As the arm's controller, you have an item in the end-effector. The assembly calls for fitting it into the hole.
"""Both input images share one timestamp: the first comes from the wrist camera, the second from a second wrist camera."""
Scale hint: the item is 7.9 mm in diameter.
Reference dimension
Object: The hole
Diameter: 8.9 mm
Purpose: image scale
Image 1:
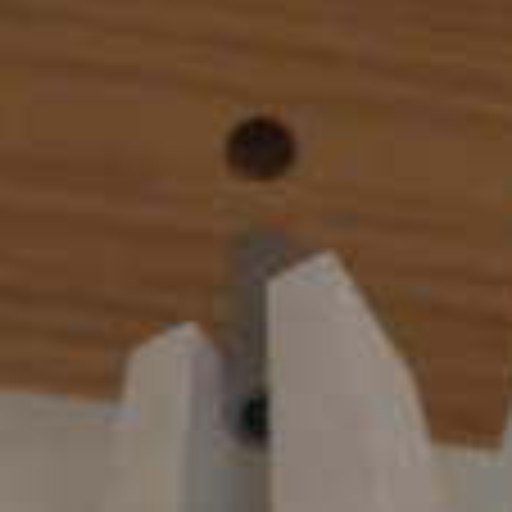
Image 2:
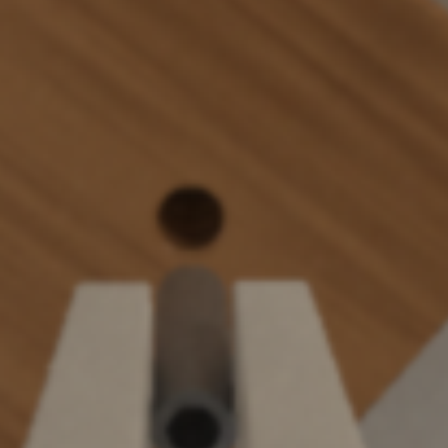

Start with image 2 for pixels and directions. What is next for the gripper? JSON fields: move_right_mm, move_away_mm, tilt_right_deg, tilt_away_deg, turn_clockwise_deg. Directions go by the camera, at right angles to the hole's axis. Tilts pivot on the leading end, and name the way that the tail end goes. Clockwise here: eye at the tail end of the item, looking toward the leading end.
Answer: {"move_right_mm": 0.0, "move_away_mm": 0.4, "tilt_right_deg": 0, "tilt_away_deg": 0, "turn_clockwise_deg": 0}
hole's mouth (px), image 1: (260, 153)
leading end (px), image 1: (263, 256)
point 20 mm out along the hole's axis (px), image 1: (262, 226)
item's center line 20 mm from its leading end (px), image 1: (265, 356)
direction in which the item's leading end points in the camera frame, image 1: [0.00, -0.48, 0.88]
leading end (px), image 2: (191, 298)
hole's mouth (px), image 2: (190, 220)
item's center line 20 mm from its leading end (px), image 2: (192, 379)
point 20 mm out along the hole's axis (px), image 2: (191, 279)
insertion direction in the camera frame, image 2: [-0.01, -0.23, 0.97]
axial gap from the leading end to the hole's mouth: 26 mm
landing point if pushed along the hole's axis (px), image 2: (190, 217)
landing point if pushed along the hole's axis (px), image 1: (262, 155)
